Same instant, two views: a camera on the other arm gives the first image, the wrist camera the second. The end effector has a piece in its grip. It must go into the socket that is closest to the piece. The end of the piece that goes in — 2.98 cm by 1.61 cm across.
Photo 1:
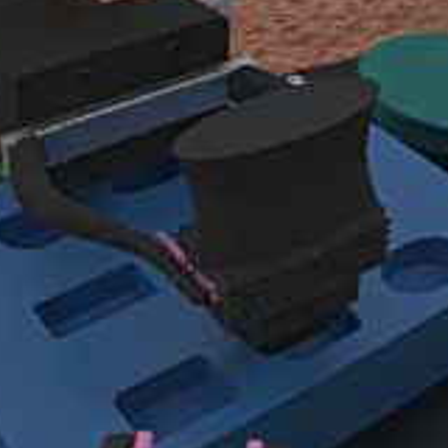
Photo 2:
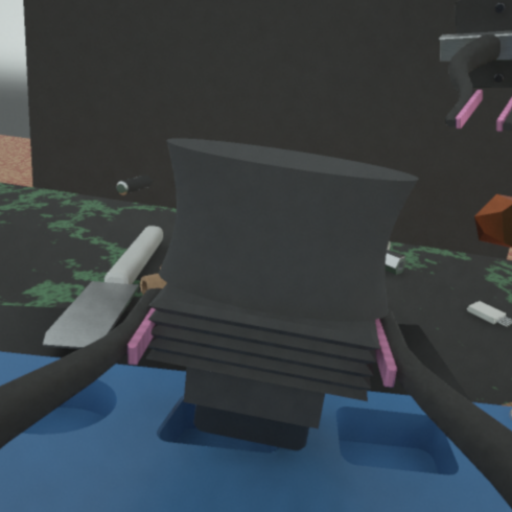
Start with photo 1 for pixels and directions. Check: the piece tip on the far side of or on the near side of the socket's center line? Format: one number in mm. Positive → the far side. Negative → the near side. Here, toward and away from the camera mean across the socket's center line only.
-4.0

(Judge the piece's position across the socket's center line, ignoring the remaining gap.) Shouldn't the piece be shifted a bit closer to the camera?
No

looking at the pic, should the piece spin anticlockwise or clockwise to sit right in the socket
anticlockwise

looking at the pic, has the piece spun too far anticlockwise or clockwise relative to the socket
clockwise

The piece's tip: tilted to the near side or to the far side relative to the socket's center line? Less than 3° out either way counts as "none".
none

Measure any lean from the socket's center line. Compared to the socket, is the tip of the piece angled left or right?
Right.

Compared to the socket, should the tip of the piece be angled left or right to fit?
Left.
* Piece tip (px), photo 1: (285,327)
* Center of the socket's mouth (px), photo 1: (311,326)
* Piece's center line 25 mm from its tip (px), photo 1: (284,264)
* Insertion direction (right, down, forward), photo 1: [0.02, 0.76, 0.65]
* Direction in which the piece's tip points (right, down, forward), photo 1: [0.06, 0.75, 0.66]
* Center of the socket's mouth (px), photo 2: (222,419)
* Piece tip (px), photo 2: (253,418)
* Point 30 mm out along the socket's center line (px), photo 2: (230,324)
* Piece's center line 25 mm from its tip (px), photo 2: (264,340)
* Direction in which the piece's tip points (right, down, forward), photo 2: [-0.13, 0.95, 0.28]
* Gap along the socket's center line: 3.0 mm
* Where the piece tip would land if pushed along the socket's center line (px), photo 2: (252,428)
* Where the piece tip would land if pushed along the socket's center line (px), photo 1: (285,334)

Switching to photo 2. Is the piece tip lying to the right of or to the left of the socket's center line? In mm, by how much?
Right, 8.4 mm

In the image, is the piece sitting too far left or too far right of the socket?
Right
